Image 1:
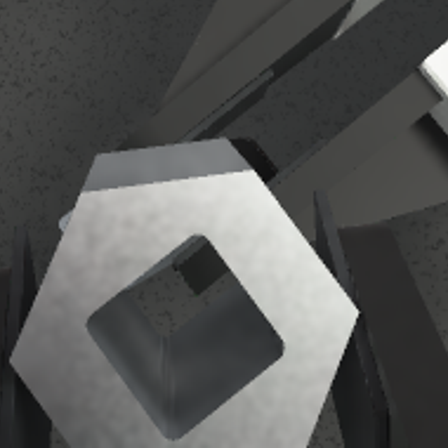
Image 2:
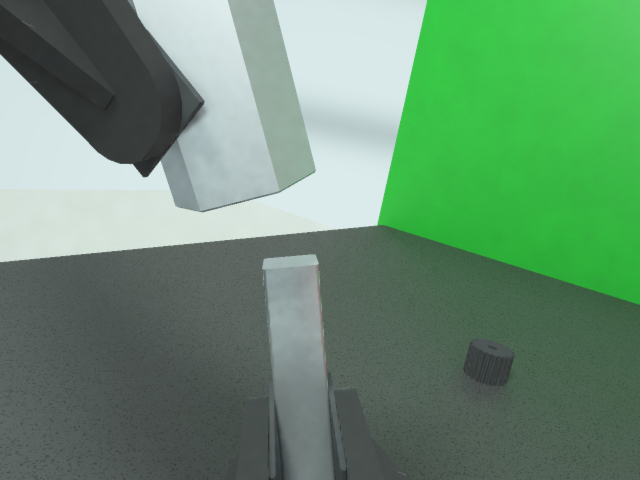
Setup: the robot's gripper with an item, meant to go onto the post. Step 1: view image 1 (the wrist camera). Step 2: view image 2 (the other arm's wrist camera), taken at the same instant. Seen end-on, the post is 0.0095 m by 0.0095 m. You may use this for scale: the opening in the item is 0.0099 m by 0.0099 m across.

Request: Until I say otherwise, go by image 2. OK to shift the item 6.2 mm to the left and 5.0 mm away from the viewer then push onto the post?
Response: Not yet. That move goes the wrong way. Tilt the item's tail end 10° to the right and 6° away from the viewer, pivoting on its leading end. Move the item 6.2 mm to the right and 5.0 mm away from the viewer. Then guide it straight on.
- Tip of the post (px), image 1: [120, 231]
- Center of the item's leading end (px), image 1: [174, 260]
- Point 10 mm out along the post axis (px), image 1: [97, 239]
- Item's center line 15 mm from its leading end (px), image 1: [179, 293]
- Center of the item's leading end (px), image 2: [246, 190]
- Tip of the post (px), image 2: [290, 261]
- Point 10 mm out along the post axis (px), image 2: [285, 204]
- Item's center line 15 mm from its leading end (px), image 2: [218, 96]
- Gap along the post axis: 13.4 mm
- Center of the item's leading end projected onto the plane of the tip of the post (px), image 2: [254, 270]
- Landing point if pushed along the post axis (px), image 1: [197, 246]

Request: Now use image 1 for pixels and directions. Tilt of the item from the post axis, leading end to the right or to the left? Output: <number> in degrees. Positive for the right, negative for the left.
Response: -11

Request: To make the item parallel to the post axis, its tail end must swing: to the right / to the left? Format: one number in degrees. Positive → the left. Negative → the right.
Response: 11
